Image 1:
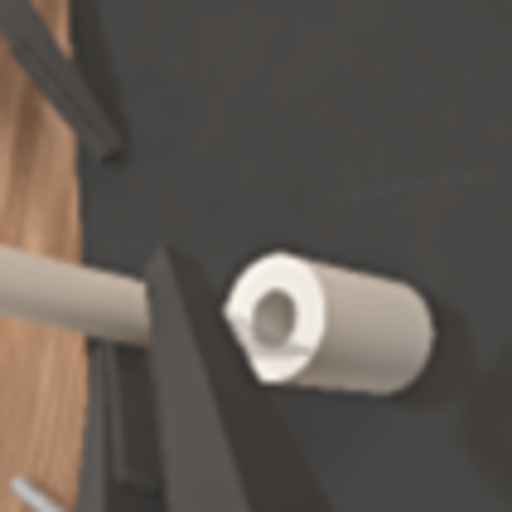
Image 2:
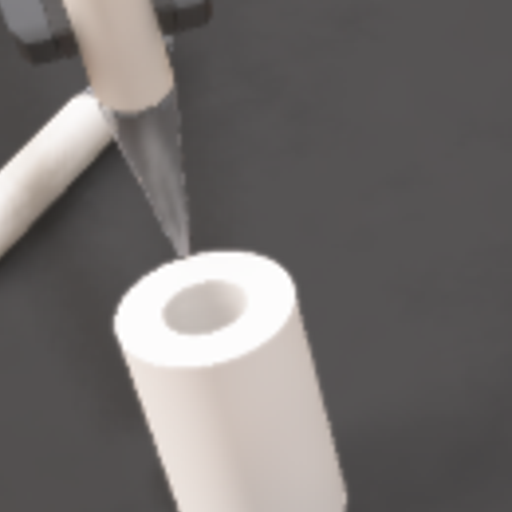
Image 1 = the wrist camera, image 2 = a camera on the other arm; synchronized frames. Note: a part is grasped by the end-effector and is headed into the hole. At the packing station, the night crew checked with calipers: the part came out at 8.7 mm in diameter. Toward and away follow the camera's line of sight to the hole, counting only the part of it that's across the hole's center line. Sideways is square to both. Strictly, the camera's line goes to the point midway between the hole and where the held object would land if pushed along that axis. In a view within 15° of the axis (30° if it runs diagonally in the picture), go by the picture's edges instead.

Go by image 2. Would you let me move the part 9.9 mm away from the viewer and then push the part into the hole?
Not yet. That move goes the wrong way. Swing the part's back end 5° away from the viewer, pivoting on its tip. Shift the part 9.9 mm toward the viewer. Then guide it straight in.

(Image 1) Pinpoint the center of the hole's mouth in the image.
[273, 318]

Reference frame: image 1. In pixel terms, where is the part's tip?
[305, 351]

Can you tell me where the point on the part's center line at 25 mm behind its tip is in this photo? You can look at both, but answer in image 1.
[194, 327]

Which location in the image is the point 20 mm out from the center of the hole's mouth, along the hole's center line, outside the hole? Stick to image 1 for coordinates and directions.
[193, 303]

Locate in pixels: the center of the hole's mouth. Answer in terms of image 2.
[205, 307]

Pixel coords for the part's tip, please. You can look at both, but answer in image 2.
[184, 251]

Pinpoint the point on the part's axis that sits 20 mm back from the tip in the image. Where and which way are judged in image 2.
[144, 119]

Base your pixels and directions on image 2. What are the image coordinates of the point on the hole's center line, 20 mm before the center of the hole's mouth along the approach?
[162, 166]

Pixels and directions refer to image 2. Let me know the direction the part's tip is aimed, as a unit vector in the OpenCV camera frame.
[0.04, 0.66, 0.75]

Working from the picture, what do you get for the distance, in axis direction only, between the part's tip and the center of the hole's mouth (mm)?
1.3

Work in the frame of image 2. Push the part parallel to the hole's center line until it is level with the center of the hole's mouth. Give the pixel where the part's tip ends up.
[187, 260]

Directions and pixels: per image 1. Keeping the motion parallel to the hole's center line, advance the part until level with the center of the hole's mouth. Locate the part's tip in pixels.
[310, 352]
